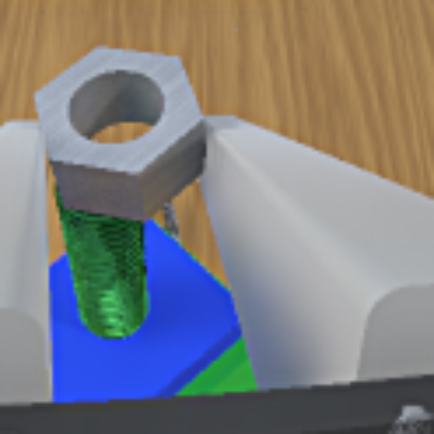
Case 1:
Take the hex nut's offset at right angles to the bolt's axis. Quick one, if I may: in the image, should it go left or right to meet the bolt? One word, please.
left
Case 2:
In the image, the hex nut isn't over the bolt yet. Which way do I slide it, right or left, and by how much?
Left, 5.4 mm
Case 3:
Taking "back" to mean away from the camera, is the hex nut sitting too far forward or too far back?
too far back
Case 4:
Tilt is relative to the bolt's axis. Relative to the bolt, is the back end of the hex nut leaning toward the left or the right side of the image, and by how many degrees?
Toward the left side, 5 degrees
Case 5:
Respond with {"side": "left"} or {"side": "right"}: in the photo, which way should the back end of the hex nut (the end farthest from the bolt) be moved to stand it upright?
{"side": "right"}
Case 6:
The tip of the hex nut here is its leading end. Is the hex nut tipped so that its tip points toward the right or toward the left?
Its tip points toward the right.
